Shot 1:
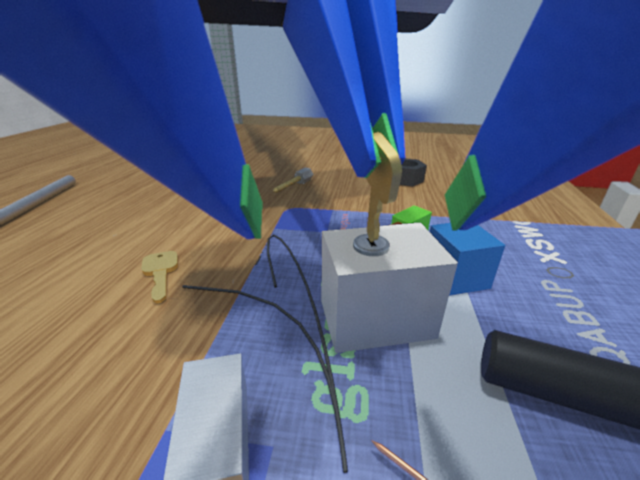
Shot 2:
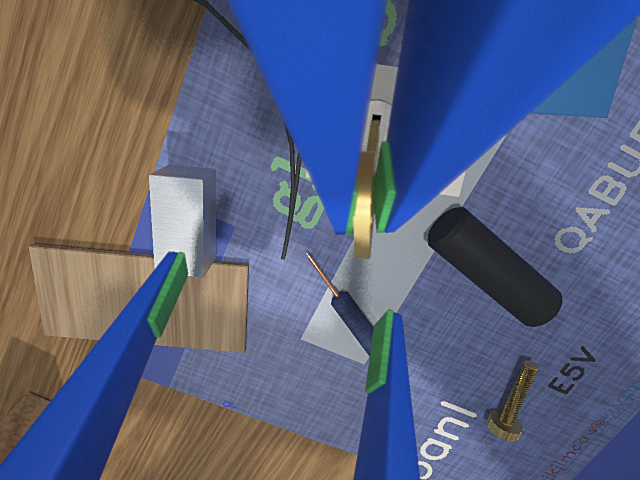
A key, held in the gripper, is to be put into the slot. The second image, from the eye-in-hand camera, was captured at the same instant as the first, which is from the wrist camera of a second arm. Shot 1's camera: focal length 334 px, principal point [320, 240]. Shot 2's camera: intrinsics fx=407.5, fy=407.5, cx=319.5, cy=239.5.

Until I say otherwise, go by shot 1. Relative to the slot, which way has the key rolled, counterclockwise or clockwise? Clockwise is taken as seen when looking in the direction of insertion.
Counterclockwise
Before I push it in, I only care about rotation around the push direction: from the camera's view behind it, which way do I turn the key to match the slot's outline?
Clockwise
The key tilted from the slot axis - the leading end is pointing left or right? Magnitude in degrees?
Left, 1°
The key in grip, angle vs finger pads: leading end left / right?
Right
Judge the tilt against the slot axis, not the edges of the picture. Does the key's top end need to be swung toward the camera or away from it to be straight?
The top end needs to be swung away from the camera.
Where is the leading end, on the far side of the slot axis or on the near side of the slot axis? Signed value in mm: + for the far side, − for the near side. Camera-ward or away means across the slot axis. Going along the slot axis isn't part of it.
0.0
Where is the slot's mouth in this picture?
[371, 242]
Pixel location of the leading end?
[371, 239]
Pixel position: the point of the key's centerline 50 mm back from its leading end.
[382, 158]
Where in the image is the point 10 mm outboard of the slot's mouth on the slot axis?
[373, 224]
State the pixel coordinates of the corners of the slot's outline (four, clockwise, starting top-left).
[366, 238], [371, 237], [377, 246], [371, 246]
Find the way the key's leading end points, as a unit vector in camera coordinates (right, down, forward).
[0.04, 0.62, 0.79]
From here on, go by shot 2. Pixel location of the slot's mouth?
[374, 127]
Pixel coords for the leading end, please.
[375, 128]
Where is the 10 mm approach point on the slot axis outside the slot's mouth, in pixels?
[378, 130]
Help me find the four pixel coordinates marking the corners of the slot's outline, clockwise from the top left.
[372, 113], [381, 115], [377, 140], [368, 139]
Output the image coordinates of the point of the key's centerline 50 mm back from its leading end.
[363, 217]
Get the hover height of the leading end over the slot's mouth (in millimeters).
1.8 mm
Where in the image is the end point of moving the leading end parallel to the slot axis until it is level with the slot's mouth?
[374, 127]
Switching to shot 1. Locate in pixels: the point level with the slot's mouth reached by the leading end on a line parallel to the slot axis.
[371, 242]
